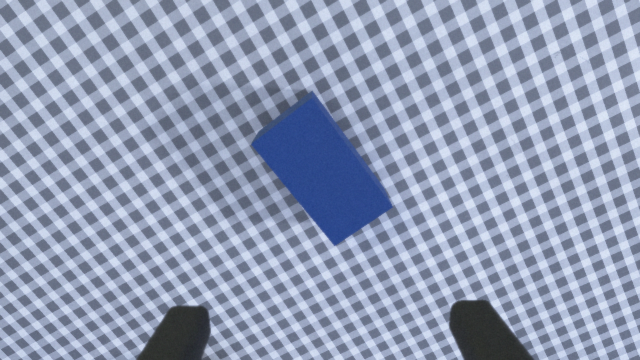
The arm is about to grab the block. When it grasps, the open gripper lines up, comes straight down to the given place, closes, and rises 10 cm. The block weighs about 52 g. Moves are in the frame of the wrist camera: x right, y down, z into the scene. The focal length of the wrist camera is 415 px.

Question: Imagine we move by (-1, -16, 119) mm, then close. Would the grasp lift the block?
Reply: No
